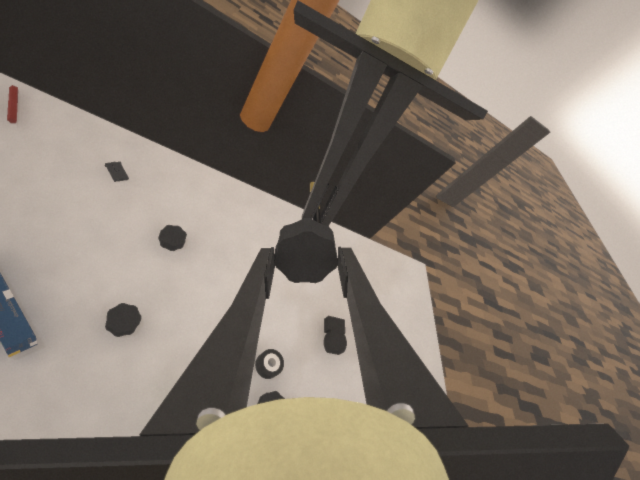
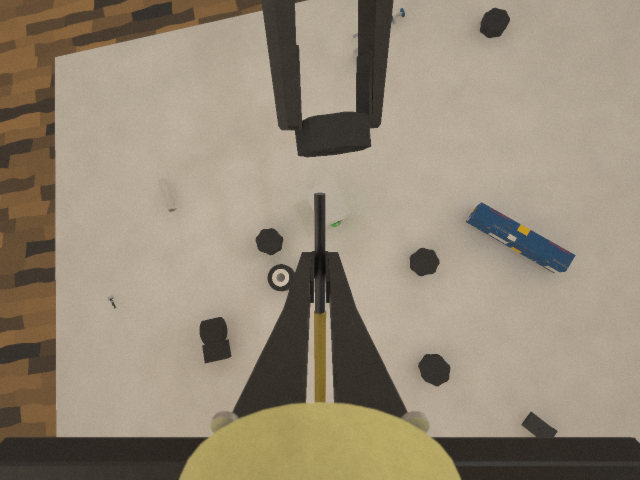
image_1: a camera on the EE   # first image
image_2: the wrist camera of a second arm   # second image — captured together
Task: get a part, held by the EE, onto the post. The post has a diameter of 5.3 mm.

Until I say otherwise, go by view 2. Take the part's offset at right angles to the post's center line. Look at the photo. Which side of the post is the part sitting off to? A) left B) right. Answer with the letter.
B
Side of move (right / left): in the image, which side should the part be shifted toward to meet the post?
Left
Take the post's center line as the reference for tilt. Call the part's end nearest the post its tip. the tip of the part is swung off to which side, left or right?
right
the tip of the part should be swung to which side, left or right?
left
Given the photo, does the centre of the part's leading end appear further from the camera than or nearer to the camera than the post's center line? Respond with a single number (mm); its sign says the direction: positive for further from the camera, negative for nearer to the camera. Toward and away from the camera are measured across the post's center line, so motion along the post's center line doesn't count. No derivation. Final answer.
3.4
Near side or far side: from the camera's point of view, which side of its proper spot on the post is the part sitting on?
Far side
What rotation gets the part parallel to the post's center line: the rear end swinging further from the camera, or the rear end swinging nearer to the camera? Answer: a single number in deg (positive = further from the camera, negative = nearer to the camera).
-11
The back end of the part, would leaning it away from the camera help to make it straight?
No
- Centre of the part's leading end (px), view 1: [306, 244]
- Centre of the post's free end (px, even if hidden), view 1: [318, 233]
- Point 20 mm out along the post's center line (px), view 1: [319, 245]
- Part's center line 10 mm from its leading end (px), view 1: [306, 255]
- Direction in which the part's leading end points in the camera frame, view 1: [-0.06, -0.54, 0.84]
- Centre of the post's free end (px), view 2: [319, 193]
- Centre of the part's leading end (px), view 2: [334, 152]
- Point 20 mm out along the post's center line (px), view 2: [319, 148]
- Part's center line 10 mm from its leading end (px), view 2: [331, 128]
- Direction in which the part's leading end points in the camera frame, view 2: [0.12, 0.98, 0.16]
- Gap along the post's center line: 18.3 mm
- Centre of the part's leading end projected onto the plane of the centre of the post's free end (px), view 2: [333, 192]
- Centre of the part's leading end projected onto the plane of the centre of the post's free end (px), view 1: [306, 233]
